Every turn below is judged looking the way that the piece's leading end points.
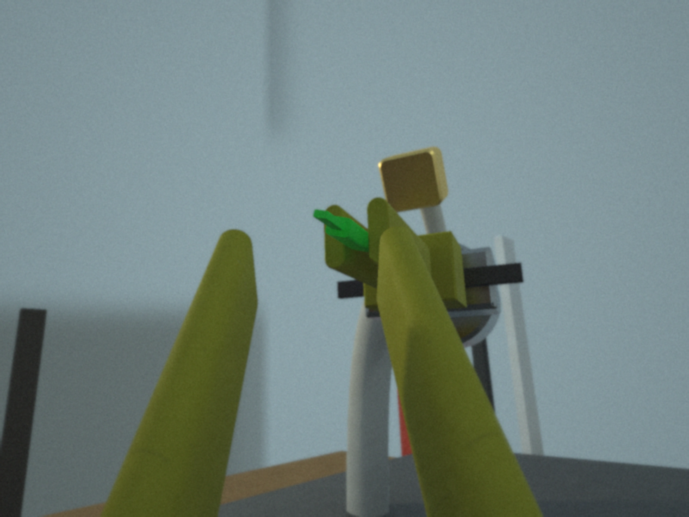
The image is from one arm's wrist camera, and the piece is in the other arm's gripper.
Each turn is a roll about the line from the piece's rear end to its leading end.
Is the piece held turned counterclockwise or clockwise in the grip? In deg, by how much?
17° counterclockwise
